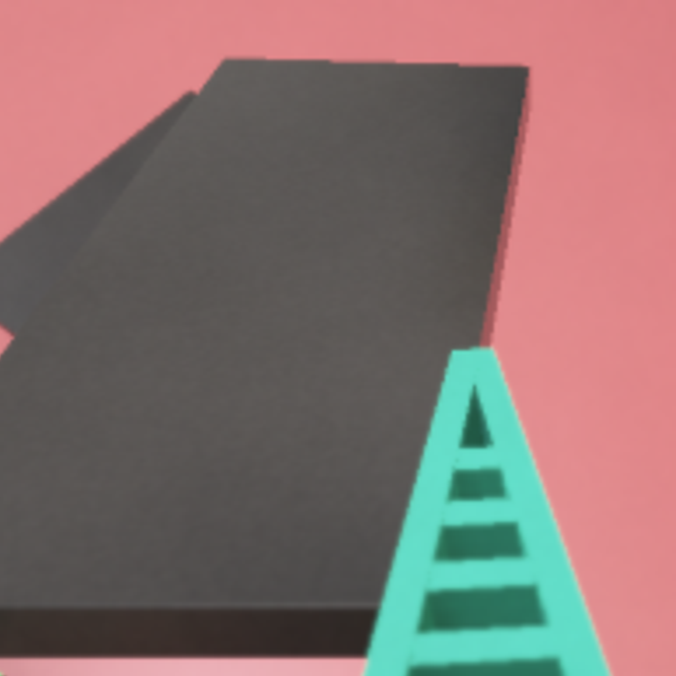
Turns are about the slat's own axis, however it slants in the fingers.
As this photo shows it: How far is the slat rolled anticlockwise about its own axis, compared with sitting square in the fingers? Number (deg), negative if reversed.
-4.6
